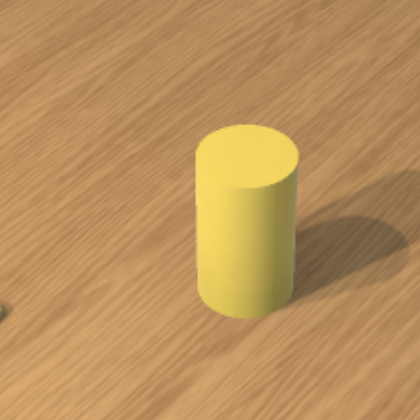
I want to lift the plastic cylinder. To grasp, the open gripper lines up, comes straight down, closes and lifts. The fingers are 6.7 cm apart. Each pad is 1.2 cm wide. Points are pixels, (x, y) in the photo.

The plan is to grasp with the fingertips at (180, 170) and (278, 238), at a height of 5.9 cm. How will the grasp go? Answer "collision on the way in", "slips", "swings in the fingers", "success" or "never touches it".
success
